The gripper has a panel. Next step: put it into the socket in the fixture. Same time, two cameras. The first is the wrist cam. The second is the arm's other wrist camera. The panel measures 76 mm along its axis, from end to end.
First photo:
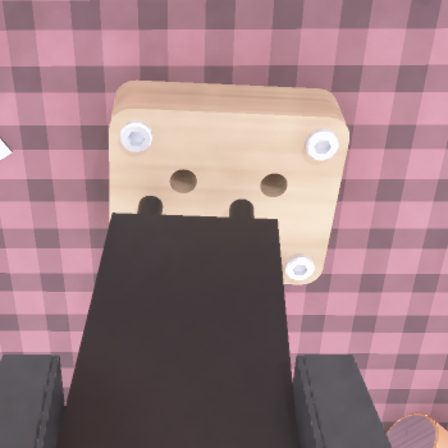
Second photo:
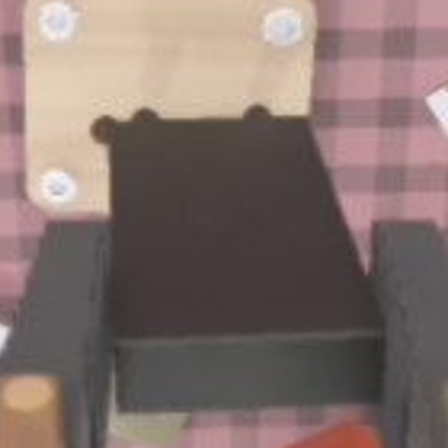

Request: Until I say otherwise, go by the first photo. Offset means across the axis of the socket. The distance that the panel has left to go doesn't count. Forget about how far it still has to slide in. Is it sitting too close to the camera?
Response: No

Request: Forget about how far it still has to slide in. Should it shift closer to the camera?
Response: Yes

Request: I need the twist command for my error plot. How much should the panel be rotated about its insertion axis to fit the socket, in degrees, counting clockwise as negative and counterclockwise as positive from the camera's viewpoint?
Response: -2.3°

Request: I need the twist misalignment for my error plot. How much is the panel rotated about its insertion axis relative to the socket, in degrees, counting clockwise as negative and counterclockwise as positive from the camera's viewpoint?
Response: 2.3°

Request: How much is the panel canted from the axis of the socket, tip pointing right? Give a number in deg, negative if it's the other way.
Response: +3.1

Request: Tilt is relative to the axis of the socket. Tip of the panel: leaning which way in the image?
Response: Right

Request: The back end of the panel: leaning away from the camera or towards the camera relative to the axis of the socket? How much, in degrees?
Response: Away, 0.4 degrees
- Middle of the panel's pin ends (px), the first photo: [196, 206]
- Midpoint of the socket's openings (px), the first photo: [228, 183]
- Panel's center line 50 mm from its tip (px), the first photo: [183, 379]
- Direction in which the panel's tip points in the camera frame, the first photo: [0.07, -0.60, 0.80]
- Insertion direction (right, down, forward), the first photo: [0.02, -0.59, 0.81]
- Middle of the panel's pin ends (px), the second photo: [201, 118]
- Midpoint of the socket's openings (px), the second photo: [161, 132]
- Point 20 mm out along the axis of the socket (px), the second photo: [161, 185]
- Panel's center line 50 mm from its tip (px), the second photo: [230, 265]
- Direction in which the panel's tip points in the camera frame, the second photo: [-0.07, -0.44, 0.90]
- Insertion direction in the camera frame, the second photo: [-0.02, -0.45, 0.89]
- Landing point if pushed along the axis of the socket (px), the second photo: [200, 111]
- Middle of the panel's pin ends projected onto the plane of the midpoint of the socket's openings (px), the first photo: [195, 199]

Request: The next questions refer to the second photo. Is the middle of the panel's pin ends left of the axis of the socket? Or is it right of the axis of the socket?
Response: Right
